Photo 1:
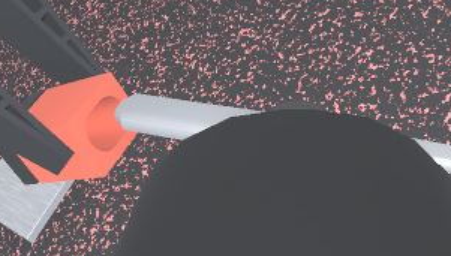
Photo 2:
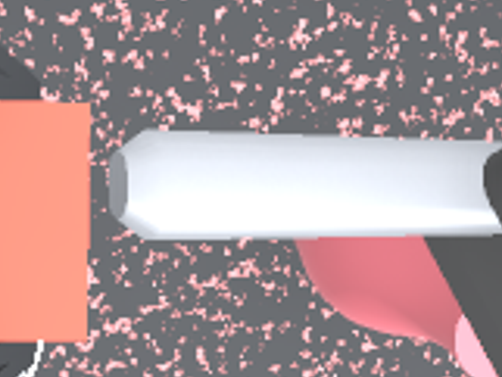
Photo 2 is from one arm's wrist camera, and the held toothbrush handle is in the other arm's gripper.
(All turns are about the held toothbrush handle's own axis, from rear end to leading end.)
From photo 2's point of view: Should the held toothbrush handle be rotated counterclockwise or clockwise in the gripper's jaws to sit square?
Counterclockwise

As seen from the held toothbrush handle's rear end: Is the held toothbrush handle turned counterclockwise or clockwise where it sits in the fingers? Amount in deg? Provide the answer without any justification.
Counterclockwise, 20°

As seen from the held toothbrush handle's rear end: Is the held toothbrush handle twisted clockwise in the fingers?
No

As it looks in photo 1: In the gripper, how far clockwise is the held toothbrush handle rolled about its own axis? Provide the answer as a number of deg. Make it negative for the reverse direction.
-20
